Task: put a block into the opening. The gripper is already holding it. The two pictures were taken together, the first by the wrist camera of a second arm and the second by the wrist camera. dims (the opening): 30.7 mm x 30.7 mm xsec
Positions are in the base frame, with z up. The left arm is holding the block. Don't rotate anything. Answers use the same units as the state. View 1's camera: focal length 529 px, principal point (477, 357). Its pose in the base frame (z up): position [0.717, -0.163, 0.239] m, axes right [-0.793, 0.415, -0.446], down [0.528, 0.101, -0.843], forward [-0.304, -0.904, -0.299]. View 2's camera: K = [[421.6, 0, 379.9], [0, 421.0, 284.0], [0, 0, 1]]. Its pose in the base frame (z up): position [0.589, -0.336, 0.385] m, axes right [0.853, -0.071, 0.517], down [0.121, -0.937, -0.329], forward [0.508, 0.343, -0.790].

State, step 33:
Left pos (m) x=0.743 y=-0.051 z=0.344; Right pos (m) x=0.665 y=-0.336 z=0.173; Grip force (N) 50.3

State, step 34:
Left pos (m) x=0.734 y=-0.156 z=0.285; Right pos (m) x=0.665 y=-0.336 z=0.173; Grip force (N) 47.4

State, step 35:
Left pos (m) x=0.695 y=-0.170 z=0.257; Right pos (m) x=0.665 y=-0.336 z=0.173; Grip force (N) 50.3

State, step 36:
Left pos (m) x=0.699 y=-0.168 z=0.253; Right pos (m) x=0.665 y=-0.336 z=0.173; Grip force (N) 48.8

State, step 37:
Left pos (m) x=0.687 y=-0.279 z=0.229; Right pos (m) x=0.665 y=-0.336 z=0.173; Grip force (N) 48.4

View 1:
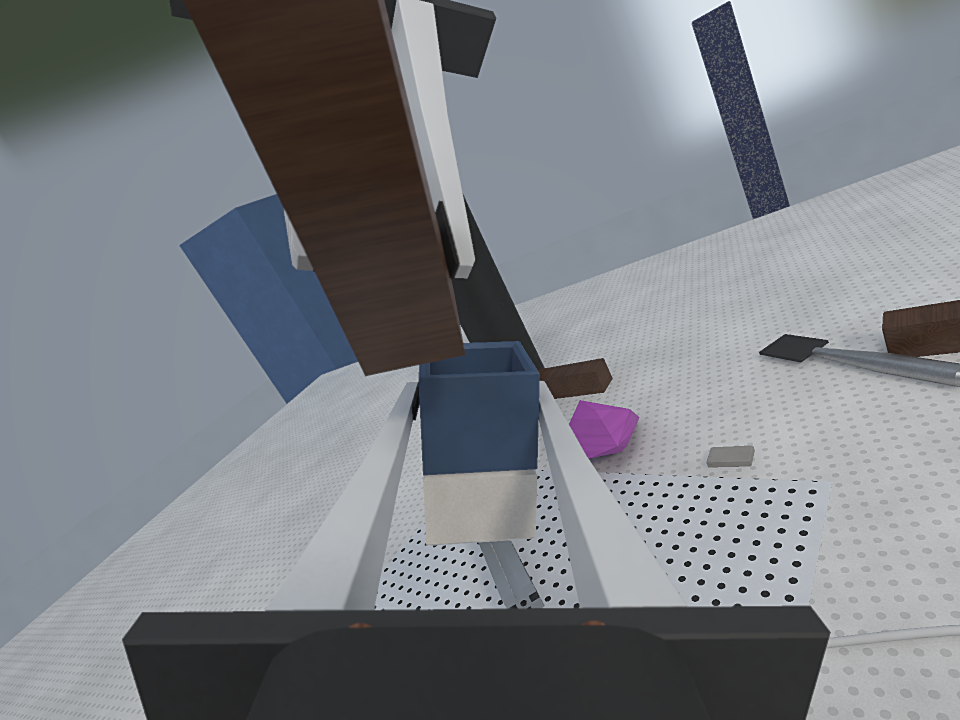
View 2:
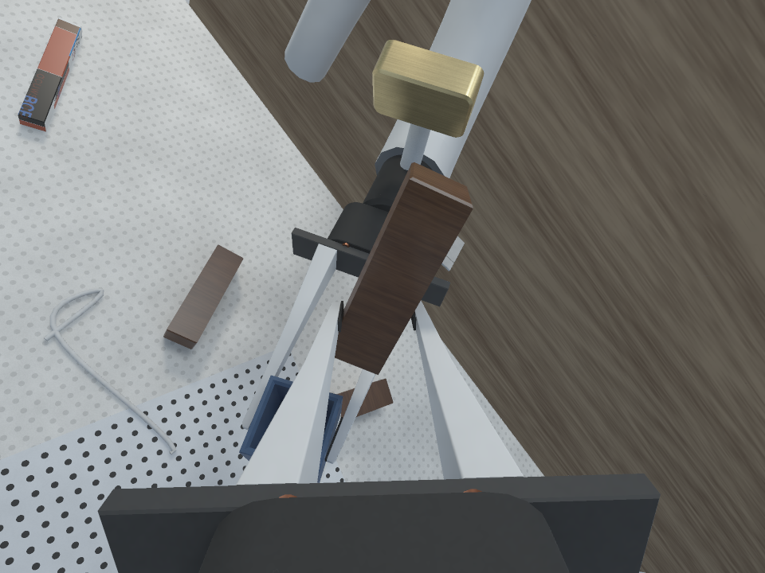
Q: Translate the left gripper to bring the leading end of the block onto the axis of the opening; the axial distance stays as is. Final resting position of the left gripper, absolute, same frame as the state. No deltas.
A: x=0.657 y=-0.307 z=0.221
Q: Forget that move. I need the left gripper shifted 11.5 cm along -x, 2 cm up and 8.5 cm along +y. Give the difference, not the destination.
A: x=-0.115 y=0.085 z=0.020
